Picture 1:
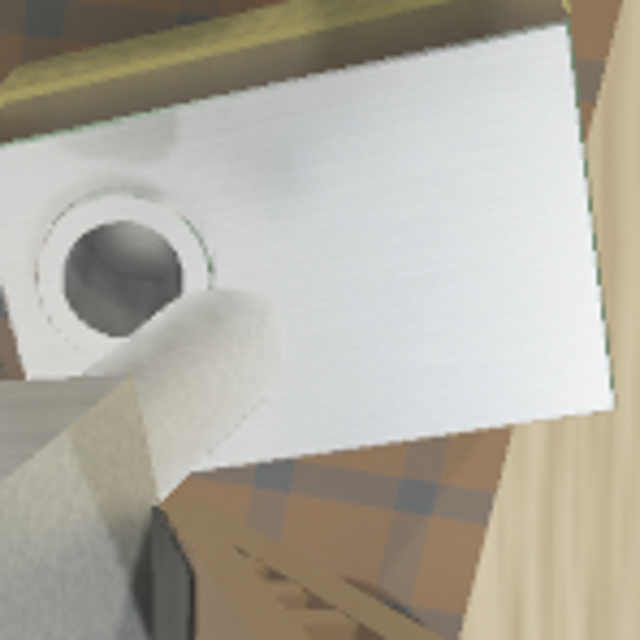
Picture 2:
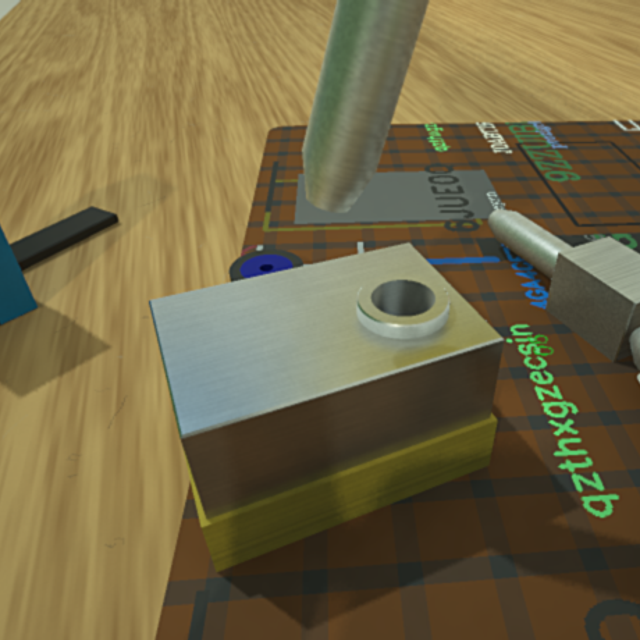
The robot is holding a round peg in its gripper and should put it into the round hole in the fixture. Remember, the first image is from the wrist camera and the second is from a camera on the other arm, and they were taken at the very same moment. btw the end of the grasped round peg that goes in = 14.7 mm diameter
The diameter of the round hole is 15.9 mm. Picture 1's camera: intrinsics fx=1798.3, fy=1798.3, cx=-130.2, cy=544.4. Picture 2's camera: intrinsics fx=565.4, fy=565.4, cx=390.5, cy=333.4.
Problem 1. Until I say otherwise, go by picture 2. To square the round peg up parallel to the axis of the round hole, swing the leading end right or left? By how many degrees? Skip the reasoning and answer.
right, 17°
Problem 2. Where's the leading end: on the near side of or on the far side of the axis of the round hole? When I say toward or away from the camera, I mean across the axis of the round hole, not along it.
near side
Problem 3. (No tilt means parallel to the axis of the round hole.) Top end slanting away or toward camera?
away
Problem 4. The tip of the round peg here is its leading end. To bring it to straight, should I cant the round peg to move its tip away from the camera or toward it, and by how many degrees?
Tip away from the camera, 4°
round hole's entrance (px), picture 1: (122, 280)
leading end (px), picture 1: (246, 326)
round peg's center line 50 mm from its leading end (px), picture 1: (40, 507)
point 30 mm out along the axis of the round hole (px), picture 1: (88, 364)
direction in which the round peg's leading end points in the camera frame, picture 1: [0.53, -0.42, 0.73]
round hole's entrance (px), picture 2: (403, 297)
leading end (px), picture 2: (328, 202)
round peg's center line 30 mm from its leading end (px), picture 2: (371, 44)
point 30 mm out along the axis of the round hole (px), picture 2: (407, 181)
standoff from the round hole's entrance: 29.2 mm
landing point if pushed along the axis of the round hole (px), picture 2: (334, 317)
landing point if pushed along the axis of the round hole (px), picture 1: (262, 246)
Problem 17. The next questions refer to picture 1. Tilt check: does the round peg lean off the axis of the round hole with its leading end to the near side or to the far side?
near side
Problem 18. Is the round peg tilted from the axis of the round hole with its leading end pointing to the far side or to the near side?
near side
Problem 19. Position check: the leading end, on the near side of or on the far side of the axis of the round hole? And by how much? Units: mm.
near side, 9.4 mm
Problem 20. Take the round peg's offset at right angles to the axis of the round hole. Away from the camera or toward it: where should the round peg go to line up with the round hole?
Away from it
